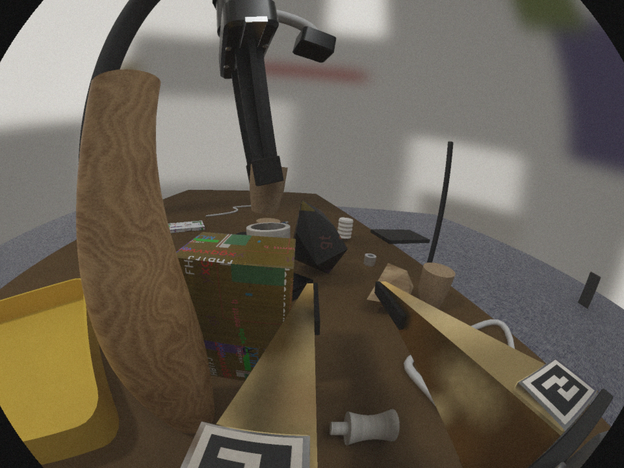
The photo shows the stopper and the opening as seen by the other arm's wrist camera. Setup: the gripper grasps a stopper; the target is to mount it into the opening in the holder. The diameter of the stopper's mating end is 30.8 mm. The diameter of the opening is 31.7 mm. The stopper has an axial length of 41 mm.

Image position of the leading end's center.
[264, 211]
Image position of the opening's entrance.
[268, 226]
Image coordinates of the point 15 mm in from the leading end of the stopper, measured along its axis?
[266, 194]
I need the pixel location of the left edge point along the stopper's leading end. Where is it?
[251, 210]
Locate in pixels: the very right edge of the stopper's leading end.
[277, 212]
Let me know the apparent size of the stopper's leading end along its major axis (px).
26 px
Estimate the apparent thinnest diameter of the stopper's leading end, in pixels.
5 px
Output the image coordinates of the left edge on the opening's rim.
[250, 226]
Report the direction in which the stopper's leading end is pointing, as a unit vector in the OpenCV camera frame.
[-0.14, 0.95, 0.27]
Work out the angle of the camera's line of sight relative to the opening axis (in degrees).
79°
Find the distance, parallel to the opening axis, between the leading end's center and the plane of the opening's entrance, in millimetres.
14 mm
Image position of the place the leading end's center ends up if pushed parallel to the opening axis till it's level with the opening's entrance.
[264, 225]
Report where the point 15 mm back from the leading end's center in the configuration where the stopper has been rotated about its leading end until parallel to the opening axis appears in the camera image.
[264, 194]
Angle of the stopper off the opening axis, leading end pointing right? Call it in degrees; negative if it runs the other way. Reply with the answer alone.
-7
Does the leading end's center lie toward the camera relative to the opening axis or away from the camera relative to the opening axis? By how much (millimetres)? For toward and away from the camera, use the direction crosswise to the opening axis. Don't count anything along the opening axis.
Hard to tell from this view: probably between 13 mm toward and 7 mm away. A closer look or another angle would help.
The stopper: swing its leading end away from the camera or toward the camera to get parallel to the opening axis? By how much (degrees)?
Toward, 4°
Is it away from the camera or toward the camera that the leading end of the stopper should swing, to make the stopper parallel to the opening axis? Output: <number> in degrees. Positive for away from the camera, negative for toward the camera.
-4
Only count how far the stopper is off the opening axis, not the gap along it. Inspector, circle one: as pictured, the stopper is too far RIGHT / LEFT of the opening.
Left
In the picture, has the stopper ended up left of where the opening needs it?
Yes
